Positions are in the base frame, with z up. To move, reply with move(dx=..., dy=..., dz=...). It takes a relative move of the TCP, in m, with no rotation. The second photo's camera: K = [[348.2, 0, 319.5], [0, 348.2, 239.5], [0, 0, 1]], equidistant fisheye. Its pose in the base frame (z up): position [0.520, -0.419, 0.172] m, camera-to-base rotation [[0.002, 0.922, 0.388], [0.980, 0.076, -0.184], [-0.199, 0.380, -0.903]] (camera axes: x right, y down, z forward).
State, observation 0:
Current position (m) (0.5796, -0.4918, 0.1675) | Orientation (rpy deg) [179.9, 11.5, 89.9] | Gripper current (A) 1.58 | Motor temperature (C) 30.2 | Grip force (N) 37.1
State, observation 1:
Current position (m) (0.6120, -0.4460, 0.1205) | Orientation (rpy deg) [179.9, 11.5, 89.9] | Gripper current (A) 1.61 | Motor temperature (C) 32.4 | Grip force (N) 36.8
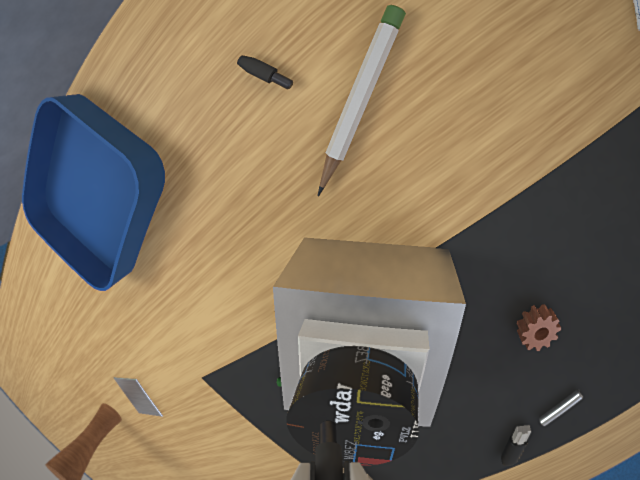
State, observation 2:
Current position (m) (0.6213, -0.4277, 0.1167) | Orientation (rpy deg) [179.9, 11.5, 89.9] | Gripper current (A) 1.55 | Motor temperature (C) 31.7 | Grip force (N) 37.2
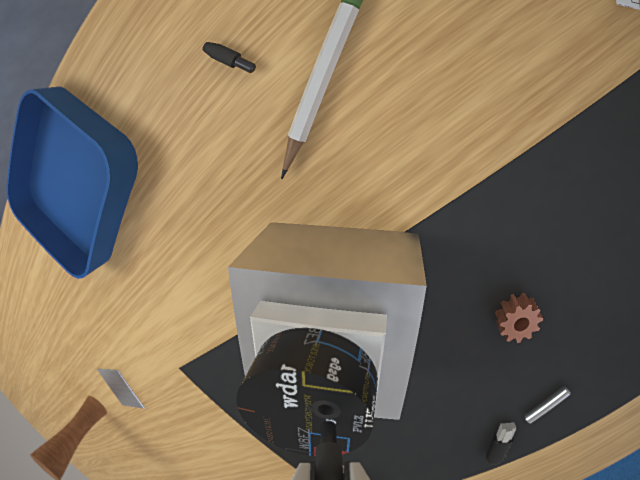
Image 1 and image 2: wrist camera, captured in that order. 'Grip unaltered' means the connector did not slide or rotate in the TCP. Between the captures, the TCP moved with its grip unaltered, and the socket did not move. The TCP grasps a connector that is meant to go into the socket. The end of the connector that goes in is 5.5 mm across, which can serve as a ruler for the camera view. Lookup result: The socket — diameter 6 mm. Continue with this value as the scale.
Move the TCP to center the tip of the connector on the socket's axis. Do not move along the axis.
move(dx=-0.0039, dy=-0.0014, dz=0.0000)
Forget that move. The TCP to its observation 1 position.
move(dx=-0.0093, dy=-0.0183, dz=0.0038)
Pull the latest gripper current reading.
1.55 A
